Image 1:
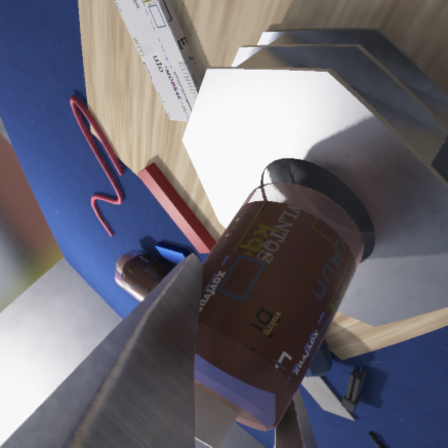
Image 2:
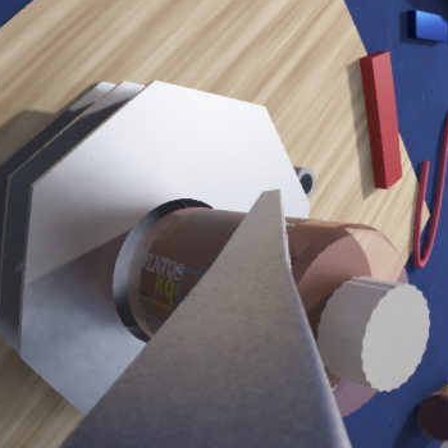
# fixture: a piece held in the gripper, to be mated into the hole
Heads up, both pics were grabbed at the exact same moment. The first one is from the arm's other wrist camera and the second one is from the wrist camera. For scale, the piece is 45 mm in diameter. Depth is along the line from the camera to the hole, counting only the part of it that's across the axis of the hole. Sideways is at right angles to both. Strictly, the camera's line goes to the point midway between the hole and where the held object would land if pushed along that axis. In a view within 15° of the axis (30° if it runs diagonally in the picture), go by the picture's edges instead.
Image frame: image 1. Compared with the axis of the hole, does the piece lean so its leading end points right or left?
left
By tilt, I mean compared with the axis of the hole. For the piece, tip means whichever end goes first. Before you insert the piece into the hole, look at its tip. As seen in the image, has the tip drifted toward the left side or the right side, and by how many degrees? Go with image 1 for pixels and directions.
The left side, 10.5 degrees
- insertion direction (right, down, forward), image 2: [-0.71, -0.08, 0.70]
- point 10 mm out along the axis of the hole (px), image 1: (298, 233)
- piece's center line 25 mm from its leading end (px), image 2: (237, 293)
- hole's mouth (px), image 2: (178, 274)
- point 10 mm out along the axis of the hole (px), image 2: (199, 282)
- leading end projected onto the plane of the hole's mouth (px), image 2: (179, 274)
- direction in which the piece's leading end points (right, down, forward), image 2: [-0.60, 0.04, 0.80]
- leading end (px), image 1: (305, 225)
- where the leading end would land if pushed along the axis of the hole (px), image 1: (314, 215)
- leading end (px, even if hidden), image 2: (190, 278)
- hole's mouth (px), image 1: (314, 215)
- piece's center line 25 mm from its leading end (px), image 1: (273, 282)
